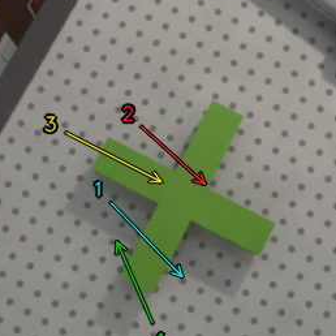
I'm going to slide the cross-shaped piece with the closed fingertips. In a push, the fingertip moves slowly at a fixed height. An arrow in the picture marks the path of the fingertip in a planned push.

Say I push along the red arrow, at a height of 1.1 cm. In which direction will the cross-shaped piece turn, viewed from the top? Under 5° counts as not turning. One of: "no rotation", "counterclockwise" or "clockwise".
clockwise
